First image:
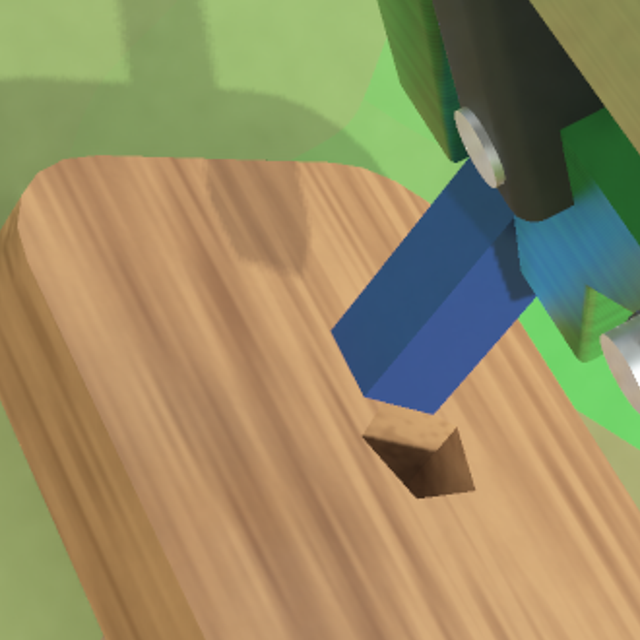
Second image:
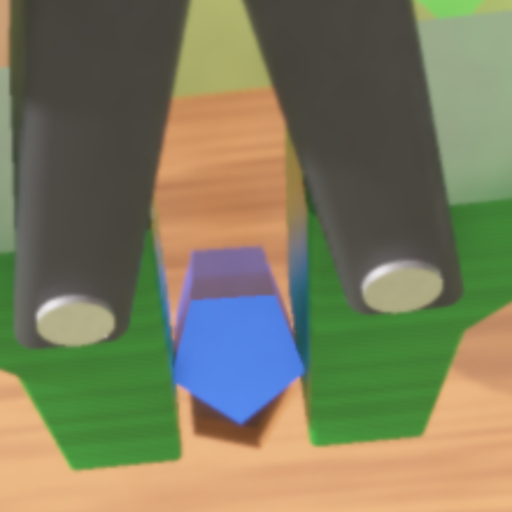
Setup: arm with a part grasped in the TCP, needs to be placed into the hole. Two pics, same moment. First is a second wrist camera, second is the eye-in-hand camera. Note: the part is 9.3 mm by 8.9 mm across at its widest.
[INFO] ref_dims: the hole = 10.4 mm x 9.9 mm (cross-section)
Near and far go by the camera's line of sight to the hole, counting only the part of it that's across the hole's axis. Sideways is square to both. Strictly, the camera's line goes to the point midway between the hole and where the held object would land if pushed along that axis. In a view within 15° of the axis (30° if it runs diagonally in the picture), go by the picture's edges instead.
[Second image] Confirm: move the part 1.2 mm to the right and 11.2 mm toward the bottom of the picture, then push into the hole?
Not yet. Twist the part 20 deg anticlockwise, as seen from its tail end. Then make that move, and slide it straight in.
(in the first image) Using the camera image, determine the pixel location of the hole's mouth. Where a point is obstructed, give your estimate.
[420, 448]
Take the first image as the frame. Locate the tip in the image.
[389, 362]
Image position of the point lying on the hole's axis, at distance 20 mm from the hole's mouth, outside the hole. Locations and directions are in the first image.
[561, 282]
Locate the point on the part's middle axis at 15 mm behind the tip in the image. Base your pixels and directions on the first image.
[504, 224]
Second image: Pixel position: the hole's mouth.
[237, 396]
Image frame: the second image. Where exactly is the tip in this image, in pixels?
[230, 295]
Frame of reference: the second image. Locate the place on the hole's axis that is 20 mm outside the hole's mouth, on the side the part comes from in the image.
[247, 448]
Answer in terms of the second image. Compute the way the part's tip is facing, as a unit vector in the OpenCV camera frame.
[0.06, -0.18, 0.98]
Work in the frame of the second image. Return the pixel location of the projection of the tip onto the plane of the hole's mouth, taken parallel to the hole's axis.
[225, 275]
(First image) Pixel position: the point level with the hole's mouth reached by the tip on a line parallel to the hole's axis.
[310, 461]
